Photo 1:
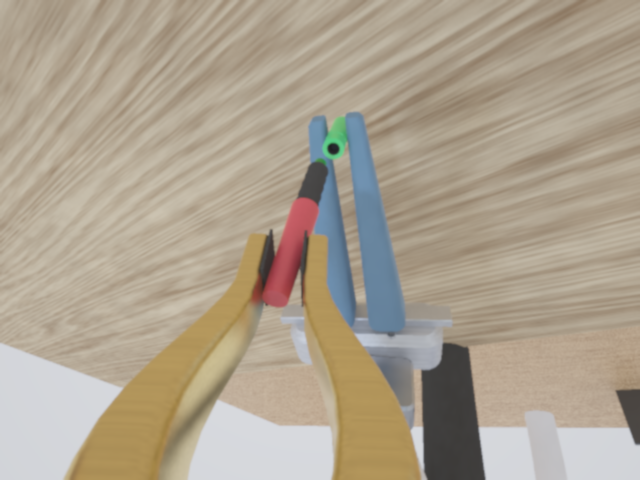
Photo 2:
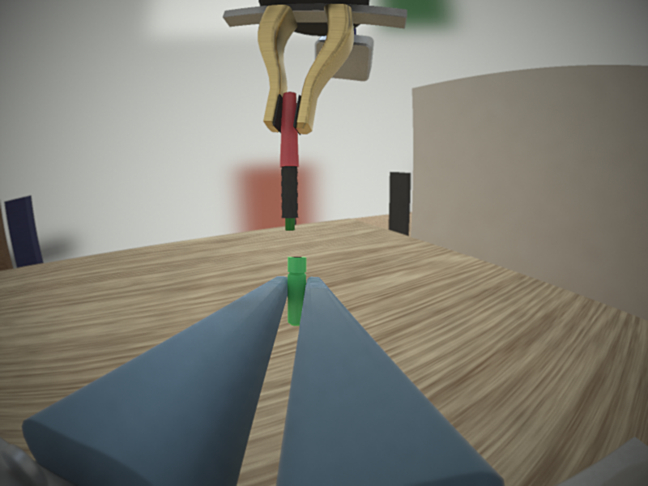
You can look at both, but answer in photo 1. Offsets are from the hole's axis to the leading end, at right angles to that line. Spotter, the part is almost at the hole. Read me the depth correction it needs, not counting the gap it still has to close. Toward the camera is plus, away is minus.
+2.0 mm
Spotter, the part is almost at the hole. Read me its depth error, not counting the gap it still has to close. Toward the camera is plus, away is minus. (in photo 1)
-2.0 mm
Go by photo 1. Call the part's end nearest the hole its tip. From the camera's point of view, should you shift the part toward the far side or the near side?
The near side
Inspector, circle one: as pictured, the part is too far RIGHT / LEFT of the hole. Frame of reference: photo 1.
Left
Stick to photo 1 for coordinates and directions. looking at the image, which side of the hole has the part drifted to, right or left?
left
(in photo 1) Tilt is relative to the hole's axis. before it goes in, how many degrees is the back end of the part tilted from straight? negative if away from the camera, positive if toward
-7°
